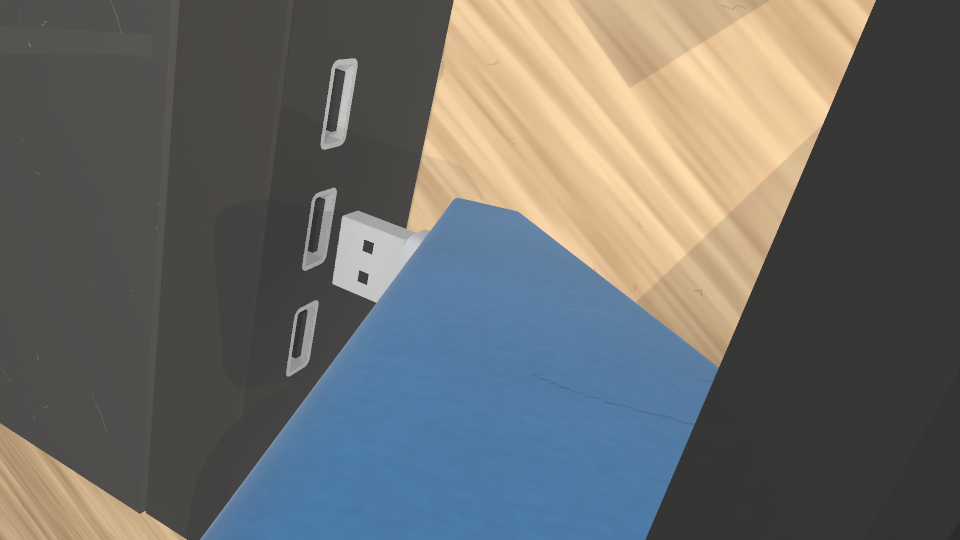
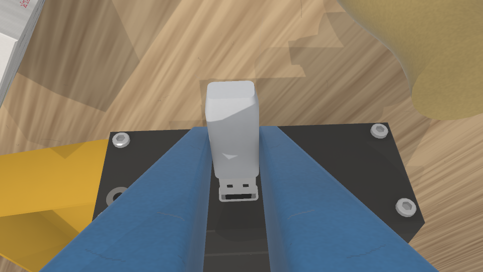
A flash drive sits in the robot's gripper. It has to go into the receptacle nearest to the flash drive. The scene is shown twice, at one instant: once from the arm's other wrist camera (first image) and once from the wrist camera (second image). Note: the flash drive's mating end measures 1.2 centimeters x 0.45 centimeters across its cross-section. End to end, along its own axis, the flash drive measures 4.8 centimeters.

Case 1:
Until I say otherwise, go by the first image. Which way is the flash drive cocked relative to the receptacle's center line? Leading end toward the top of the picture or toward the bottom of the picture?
Down
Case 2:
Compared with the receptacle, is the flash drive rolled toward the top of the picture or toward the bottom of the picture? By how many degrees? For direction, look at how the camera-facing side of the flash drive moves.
Up, 2 deg
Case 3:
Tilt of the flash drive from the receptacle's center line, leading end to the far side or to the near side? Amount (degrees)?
Far side, 1 deg
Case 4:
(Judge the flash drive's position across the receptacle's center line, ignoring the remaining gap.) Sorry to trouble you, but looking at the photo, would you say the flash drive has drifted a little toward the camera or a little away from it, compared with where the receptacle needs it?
toward
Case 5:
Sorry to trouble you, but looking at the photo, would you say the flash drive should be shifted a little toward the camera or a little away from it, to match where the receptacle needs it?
away
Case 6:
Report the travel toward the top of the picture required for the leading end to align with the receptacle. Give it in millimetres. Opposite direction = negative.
1.0
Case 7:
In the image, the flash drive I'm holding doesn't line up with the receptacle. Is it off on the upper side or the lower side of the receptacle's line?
lower
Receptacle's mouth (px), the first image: (319, 229)
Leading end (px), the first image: (344, 247)
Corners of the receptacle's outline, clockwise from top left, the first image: (315, 198), (333, 191), (323, 258), (304, 266)
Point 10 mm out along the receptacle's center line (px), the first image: (368, 251)
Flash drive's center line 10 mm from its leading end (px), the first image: (396, 268)
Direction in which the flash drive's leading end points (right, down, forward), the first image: [-0.88, -0.34, 0.34]
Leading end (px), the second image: (238, 188)
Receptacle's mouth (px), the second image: (238, 193)
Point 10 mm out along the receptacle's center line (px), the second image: (238, 178)
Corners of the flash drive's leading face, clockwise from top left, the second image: (221, 183), (255, 182), (255, 193), (221, 195)
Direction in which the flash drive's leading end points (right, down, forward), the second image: [0.03, 0.62, 0.78]
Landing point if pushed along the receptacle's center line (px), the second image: (238, 198)
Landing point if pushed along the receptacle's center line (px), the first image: (310, 232)
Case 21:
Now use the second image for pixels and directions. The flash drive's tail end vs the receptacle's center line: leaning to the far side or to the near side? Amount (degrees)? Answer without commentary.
0 deg
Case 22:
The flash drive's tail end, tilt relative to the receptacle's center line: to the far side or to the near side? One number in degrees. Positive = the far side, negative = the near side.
0
